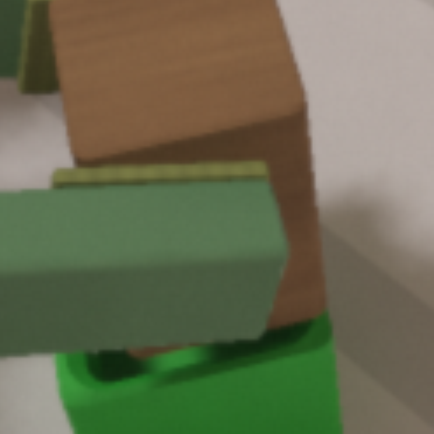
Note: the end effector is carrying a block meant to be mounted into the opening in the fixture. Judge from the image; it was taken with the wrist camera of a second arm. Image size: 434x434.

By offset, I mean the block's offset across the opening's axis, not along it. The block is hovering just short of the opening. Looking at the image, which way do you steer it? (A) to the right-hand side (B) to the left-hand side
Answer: B

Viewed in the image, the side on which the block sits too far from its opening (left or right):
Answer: Right
